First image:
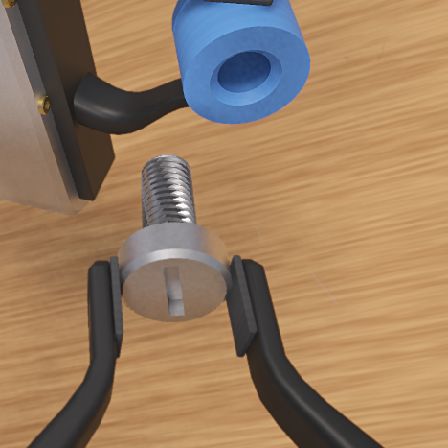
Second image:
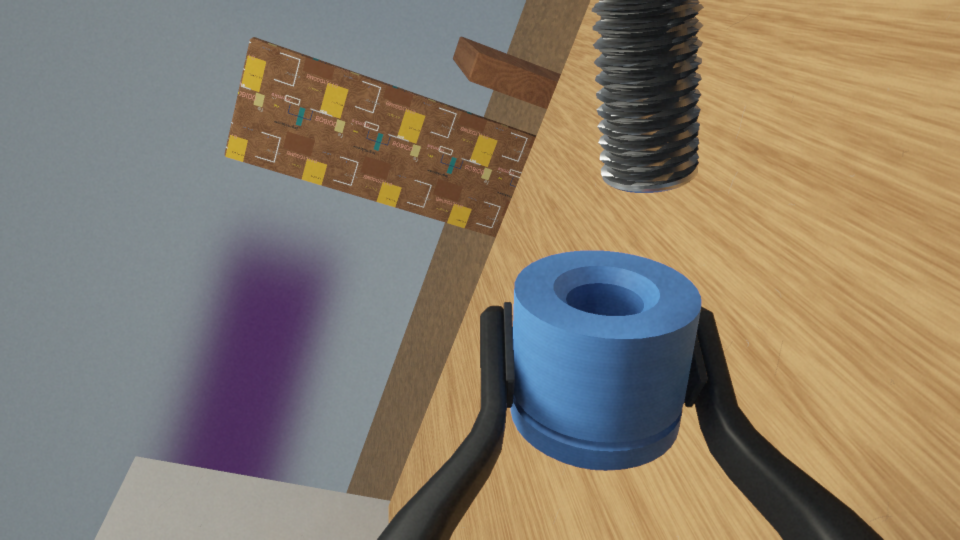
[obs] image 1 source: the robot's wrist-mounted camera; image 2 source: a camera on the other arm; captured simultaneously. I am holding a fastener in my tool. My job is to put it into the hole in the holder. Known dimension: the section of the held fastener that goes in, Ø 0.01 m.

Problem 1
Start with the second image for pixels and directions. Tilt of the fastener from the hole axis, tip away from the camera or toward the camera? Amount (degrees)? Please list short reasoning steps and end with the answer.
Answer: If it were straight, the fastener would be seen about 72° from end-on
It's seen about 67° from end-on
Its tail end leans 72 - 67 = 5° toward the camera, so its tip points away from the camera
So: Away, 5°

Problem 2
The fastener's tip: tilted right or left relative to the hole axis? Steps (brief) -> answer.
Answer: Tip at (649, 174)
10 mm back along its center line: (647, 77)
If it were straight, that would be at (661, 75)
The difference has a component of 13.8 px left
At about 10.71 px/mm, that's 13.8 / 10.71 = 1.3 mm
Its tail end leans asin(1.3 / 10) = 7° that way, so its tip points right
So: Right

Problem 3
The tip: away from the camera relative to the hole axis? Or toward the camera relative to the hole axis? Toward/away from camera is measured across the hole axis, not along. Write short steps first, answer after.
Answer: The second image: tip at (649, 174), hole at (605, 289)
The first image: tip at (165, 172), hole at (245, 78)
Let g be the gap along the axis, d the offset away from the second image's camera, and s the offset to the right in the second image
s ≈ 3.6 mm
In the second image it looks 12.2 mm out along the axis: 0.88 g + 0.47 d - 0.01 s = 12.2
In the first image it looks -19.1 mm across the axis (right is positive): 0.9 d - 0.43 s = -19.1
Solving: g = 24.3 mm, d = -19.5 mm
So: Toward
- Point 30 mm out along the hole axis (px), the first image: (274, 184)
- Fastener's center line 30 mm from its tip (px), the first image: (173, 292)
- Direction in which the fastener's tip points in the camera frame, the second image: [0.14, 0.86, 0.49]
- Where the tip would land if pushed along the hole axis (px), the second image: (625, 367)
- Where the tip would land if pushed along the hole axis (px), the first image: (154, 90)

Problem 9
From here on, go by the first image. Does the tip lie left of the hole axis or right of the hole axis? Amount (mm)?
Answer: Left, 19.5 mm

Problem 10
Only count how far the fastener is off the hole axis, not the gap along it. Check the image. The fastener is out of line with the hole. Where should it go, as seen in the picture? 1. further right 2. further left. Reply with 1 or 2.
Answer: 1
